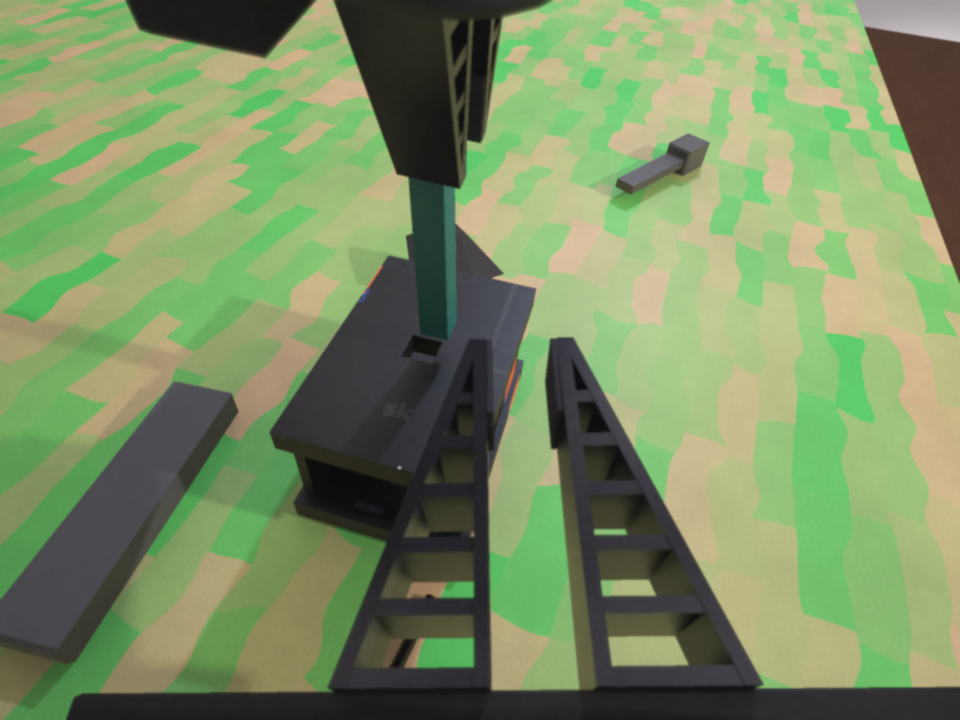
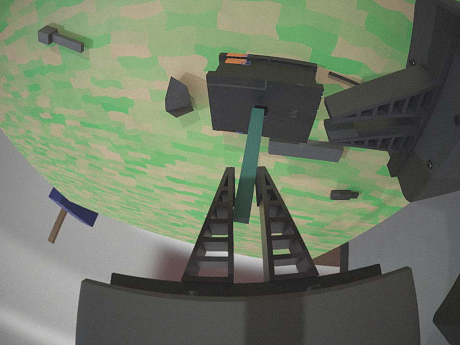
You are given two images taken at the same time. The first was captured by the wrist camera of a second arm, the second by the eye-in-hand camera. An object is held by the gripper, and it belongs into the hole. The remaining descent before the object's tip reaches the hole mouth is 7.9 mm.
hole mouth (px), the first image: [422, 348]
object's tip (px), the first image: [438, 327]
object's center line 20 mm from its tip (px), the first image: [436, 268]
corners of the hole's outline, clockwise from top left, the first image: [412, 334], [442, 341], [432, 363], [401, 355]
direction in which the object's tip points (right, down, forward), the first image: [-0.02, 0.69, 0.72]
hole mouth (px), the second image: [261, 111]
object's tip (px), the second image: [258, 113]
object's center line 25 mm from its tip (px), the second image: [253, 141]
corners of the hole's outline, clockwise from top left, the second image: [255, 105], [268, 106], [266, 116], [254, 115]
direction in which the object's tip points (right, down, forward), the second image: [0.18, -0.83, 0.52]
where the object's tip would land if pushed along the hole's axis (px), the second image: [259, 106]
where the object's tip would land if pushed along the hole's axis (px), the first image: [438, 348]

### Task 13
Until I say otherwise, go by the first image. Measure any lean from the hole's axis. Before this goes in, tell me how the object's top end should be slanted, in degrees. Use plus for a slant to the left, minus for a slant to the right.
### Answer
-2°

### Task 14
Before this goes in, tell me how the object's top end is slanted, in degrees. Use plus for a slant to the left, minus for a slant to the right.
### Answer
+2°
